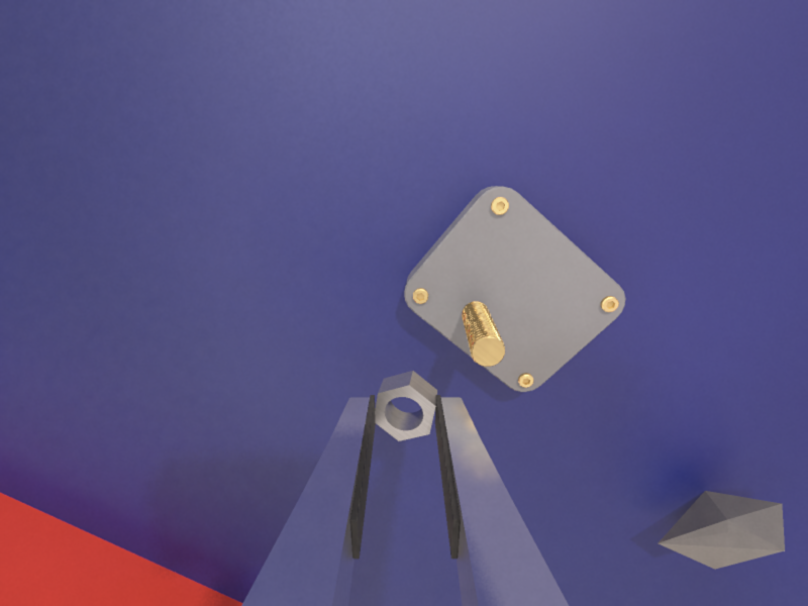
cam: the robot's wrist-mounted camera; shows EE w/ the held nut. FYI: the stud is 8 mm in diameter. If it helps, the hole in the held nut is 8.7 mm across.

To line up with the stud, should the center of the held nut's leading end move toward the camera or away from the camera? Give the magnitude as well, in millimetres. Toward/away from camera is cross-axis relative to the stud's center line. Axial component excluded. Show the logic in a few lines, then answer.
Leading end at [408, 397], stud at [488, 352]
Gap along the axis ≈ 2.1 mm
Pushed straight on, it lands at [408, 392]
Its miss has a component of 33.9 px away from the camera
Scale that way ≈ 3.75 px/mm
Offset = 33.9 / 3.75 = 9.0 mm
Answer: toward, 9.0 mm
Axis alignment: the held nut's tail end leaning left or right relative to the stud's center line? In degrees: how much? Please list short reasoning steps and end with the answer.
Leading end at [408, 397]
10 mm back along its center line: [401, 423]
If it were straight, that would be at [405, 423]
The difference has a component of 3.7 px left
At about 4.7 px/mm, that's 3.7 / 4.7 = 0.8 mm
Its tail end leans asin(0.8 / 10) = 5° that way, so its leading end points right
Answer: left, 5°
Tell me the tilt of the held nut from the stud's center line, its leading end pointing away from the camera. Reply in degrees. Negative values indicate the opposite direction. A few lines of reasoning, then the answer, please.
Leading end at [408, 397]
10 mm back along its center line: [401, 423]
If it were straight, that would be at [405, 423]
The difference has a component of 1.0 px toward the camera
At about 4.0 px/mm, that's 1.0 / 4.0 = 0.2 mm
Its tail end leans asin(0.2 / 10) = 1° that way, so its leading end points away from the camera
Answer: +1
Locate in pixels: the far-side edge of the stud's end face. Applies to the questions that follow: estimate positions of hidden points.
[489, 367]
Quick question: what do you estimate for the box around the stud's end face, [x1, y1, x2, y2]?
[471, 336, 505, 367]
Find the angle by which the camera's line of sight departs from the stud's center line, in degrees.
28°
